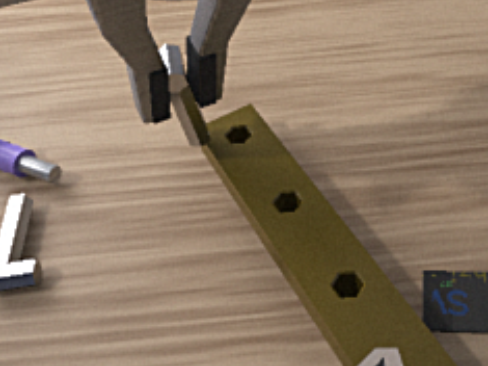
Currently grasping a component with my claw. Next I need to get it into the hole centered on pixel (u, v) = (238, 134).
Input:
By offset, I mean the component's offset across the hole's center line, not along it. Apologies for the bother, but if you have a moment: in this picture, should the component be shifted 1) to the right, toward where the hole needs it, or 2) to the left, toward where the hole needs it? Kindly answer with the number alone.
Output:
1

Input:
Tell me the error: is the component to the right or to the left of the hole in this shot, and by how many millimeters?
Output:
To the left, 15 millimeters

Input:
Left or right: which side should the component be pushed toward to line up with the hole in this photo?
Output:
right

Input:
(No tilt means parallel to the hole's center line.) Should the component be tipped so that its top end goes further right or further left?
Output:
right
